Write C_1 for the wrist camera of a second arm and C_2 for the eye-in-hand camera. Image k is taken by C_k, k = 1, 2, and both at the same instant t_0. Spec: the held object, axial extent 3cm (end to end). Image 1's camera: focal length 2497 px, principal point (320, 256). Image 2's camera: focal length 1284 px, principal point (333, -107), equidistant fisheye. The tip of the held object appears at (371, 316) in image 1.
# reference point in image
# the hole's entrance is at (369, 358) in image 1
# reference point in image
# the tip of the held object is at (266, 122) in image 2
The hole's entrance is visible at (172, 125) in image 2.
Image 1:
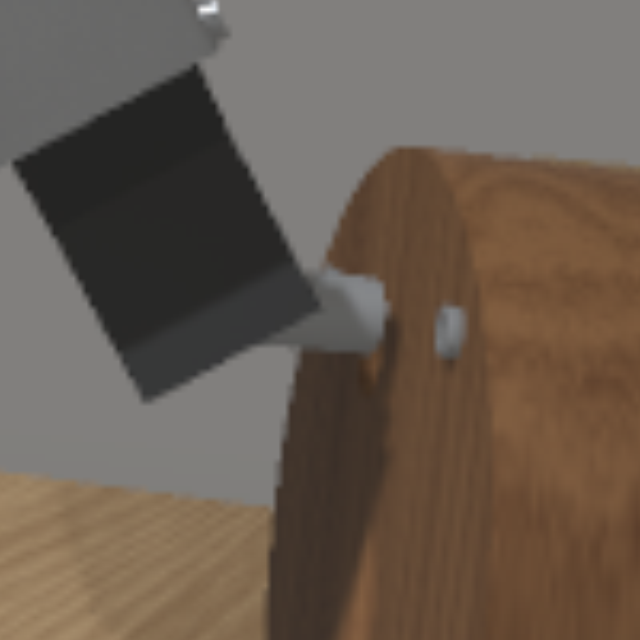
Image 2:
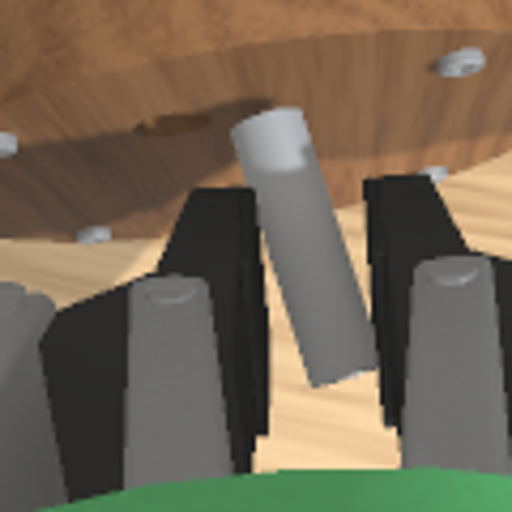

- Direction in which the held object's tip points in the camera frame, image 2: [-0.31, -0.86, 0.41]

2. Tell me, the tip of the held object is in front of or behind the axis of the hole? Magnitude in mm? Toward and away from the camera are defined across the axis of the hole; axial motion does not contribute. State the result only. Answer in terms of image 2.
In front, 6 mm

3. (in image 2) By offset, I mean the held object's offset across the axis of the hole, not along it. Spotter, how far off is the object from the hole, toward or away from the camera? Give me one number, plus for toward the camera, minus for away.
+6 mm

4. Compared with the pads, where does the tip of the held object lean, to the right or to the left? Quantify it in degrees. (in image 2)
Left, 14 deg
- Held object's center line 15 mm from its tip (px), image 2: (306, 248)
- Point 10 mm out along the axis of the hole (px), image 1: (283, 350)
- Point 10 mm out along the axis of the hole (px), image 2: (185, 208)
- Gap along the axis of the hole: 3 mm
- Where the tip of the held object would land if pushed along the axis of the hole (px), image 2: (261, 96)
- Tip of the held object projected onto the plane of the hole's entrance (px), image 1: (399, 318)

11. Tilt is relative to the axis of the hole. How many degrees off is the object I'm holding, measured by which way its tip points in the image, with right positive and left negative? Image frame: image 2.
-7°

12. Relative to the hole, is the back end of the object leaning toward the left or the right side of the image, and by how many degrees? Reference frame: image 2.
Toward the right side, 7 degrees
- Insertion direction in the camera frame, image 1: [0.97, 0.10, 0.22]
